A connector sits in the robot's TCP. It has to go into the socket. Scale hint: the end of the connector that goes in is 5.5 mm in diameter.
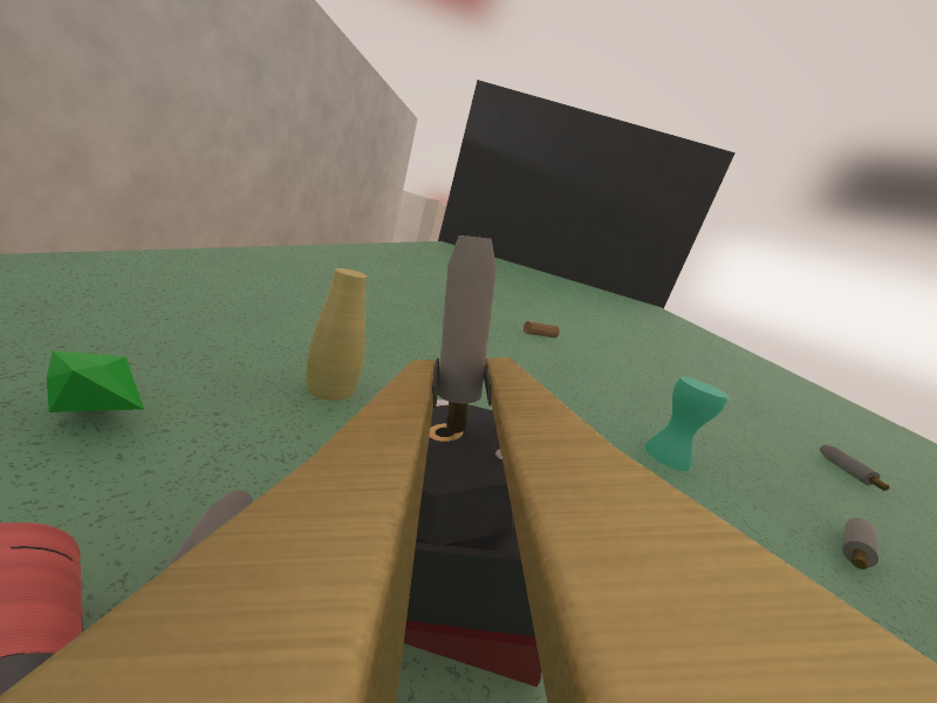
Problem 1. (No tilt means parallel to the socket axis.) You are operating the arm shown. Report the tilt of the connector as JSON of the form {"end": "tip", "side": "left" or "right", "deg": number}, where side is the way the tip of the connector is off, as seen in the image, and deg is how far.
{"end": "tip", "side": "left", "deg": 5}
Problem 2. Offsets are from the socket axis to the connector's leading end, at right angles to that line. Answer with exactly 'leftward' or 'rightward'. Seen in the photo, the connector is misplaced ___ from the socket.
rightward
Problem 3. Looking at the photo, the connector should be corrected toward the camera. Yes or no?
No
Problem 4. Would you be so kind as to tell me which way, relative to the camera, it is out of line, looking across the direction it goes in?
Toward the camera
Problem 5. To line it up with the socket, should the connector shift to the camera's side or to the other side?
the other side
